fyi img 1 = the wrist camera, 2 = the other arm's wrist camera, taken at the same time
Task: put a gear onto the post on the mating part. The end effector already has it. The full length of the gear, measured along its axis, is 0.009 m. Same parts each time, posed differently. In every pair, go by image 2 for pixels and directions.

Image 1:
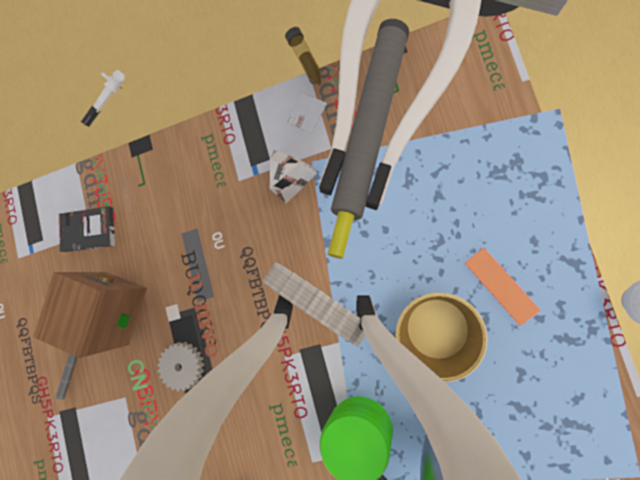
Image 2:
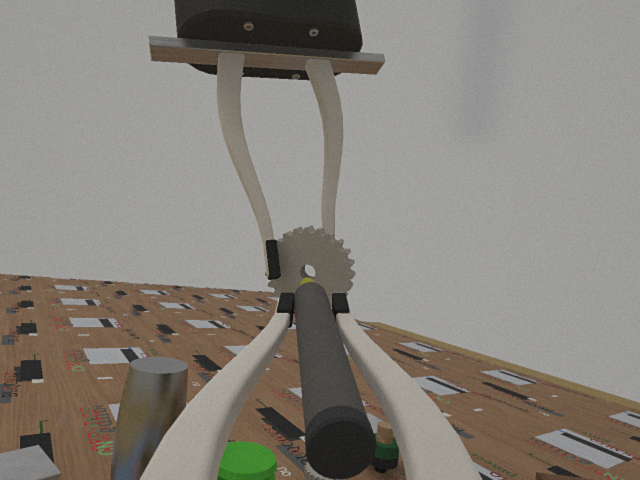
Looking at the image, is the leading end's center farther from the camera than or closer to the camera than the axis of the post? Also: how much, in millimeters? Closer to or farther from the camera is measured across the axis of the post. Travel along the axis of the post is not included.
0.9 mm closer
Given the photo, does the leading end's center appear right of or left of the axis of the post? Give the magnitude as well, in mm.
1.1 mm right
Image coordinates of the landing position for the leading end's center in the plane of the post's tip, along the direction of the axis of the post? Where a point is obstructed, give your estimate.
(309, 282)
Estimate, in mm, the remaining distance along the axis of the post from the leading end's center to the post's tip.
16.1 mm

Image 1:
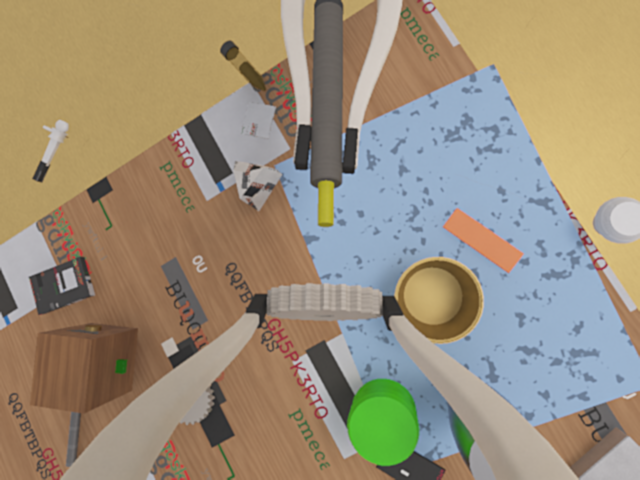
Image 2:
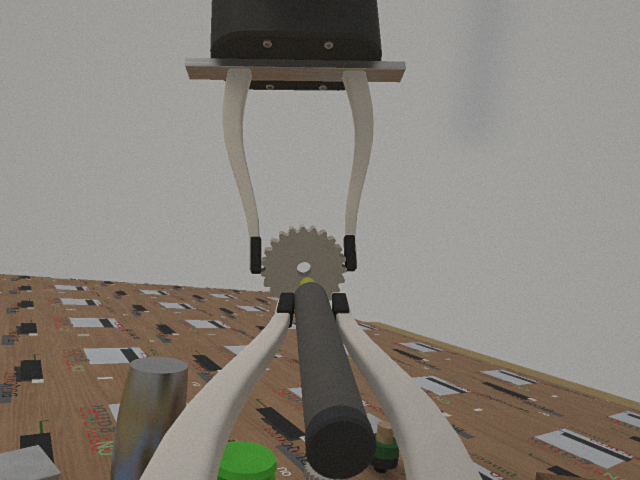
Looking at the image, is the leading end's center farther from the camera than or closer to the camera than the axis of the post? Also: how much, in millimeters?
0.5 mm farther
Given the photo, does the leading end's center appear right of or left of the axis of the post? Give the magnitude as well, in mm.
0.1 mm left
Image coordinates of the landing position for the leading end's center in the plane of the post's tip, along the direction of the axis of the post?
(307, 285)
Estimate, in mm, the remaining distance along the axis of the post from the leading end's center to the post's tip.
27.6 mm

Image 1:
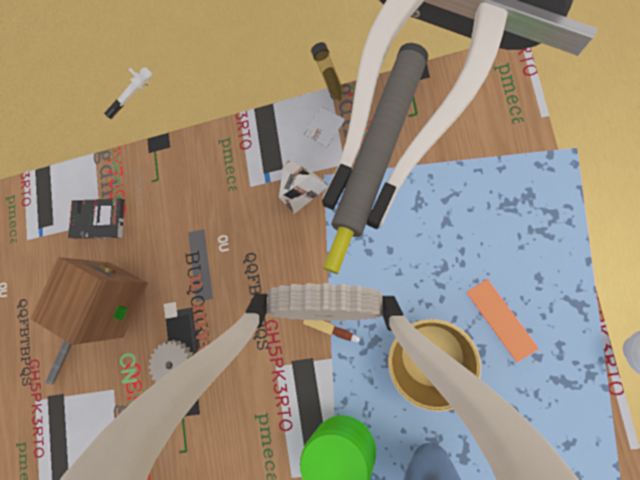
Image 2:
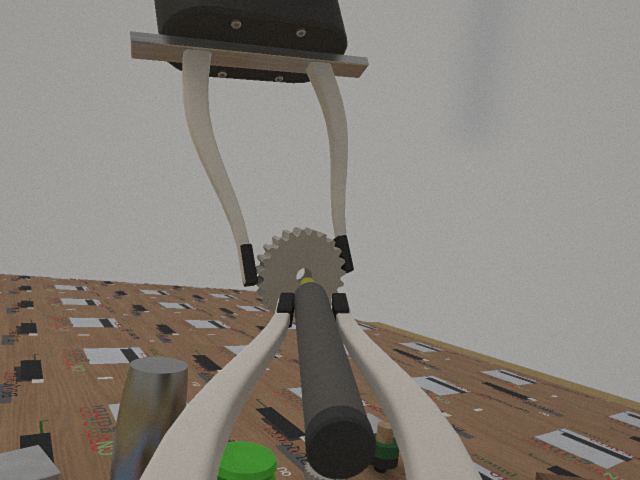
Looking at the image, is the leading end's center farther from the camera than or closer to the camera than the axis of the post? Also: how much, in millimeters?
1.4 mm closer
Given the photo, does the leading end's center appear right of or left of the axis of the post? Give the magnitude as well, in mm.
0.7 mm left
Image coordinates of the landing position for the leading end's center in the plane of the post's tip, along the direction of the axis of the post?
(305, 281)
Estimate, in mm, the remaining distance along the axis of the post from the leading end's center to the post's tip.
9.2 mm
